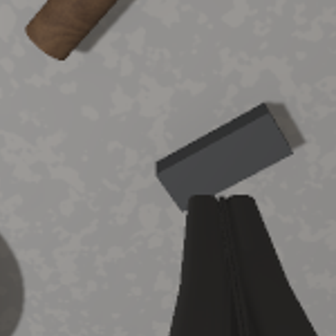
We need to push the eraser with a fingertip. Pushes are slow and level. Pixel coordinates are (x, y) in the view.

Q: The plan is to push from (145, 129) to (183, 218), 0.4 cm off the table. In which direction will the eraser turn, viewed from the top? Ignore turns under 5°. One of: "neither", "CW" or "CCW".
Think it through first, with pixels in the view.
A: In the view, it goes mostly down.
The center of mass is at (222, 158).
The push's line passes left of the center of mass.
Pushing down, left of the center of mass, turns it counterclockwise.
Answer: CCW
